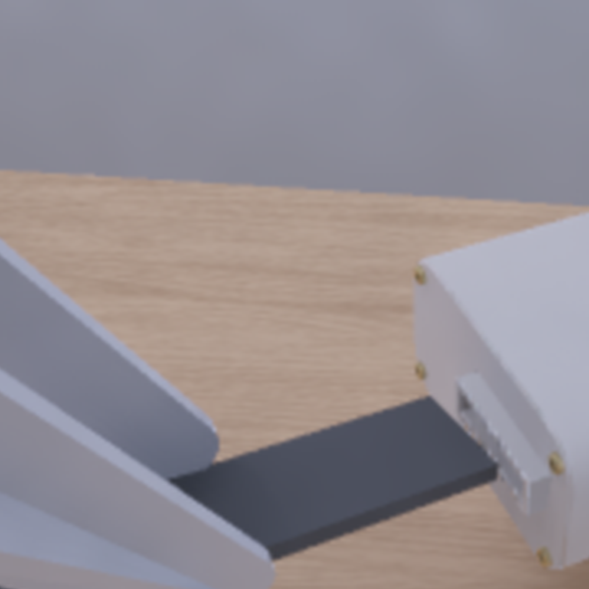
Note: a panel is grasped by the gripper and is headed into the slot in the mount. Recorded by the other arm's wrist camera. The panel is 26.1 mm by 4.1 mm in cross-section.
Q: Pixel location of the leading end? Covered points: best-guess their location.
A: (463, 436)

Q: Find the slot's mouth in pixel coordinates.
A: (489, 445)

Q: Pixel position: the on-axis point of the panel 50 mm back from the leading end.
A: (237, 512)

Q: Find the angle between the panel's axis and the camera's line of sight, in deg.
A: 63°

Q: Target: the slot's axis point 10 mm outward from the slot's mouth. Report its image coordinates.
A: (445, 460)

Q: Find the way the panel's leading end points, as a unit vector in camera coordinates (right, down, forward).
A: [0.85, -0.29, 0.44]

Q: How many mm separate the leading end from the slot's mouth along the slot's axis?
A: 3.1 mm

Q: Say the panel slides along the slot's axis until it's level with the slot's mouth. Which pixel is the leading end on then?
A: (476, 431)

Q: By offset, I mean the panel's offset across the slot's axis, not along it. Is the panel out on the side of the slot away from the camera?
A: Yes

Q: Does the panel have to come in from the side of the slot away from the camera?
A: Yes

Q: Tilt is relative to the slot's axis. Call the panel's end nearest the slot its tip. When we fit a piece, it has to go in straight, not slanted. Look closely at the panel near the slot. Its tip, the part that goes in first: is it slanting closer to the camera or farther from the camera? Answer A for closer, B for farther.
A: B

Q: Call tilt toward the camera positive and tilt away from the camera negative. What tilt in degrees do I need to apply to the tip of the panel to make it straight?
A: +8°

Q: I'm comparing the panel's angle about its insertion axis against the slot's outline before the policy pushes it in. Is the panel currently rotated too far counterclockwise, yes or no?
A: Yes.

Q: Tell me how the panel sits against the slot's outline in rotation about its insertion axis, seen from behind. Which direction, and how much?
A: Counterclockwise, 6 degrees

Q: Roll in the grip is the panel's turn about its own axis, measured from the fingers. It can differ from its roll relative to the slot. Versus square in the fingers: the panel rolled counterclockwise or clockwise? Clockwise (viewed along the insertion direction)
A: counterclockwise
